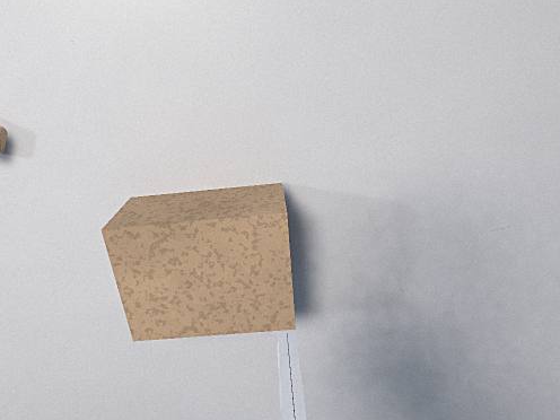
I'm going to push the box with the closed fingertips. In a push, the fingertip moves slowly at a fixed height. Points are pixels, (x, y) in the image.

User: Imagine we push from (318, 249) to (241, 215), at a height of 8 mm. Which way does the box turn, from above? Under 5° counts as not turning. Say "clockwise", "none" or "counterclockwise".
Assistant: counterclockwise
